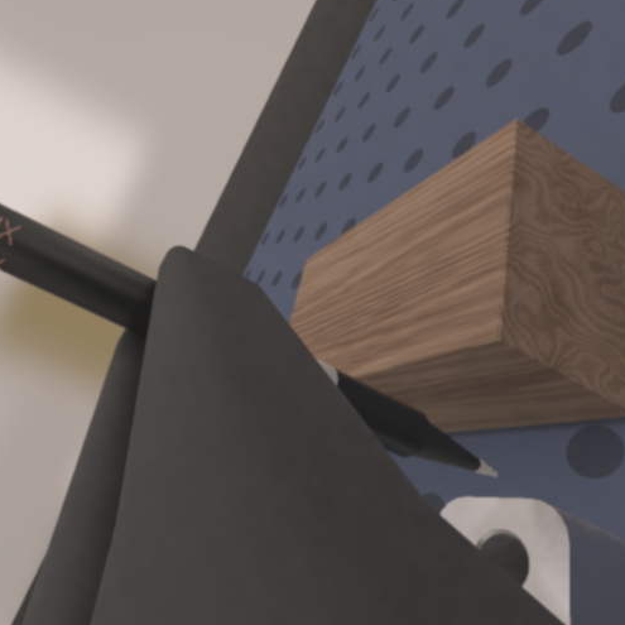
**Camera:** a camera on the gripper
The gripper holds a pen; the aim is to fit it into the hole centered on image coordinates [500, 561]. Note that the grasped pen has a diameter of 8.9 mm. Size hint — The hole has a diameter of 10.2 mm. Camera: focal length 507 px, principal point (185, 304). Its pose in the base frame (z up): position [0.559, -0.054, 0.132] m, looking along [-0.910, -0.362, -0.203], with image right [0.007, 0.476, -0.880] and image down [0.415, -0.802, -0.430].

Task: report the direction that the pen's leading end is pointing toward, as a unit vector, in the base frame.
[0.00, 0.00, -1.00]

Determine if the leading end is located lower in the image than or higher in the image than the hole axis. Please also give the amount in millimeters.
higher, 14.0 mm

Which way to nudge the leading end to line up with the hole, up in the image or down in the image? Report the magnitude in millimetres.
down, 14.0 mm

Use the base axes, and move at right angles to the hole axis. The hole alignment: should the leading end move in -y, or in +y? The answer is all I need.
-y

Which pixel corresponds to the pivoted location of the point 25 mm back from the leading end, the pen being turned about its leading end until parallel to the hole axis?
(387, 422)

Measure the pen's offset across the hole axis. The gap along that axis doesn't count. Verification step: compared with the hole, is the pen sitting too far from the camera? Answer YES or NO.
YES

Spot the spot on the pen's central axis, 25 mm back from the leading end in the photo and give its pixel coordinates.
(387, 422)

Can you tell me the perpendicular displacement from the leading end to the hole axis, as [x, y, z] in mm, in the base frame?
[7.7, -11.7, 0.0]

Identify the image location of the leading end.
(495, 474)

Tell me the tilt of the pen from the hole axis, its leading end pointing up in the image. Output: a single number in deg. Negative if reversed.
0

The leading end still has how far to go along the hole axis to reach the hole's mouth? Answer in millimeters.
6.1 mm

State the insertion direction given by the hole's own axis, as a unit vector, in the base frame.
[0.00, 0.00, -1.00]

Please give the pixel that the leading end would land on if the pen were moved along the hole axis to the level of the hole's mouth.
(520, 486)

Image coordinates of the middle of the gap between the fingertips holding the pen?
(187, 317)

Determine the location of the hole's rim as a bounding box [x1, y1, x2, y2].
[475, 532, 526, 592]
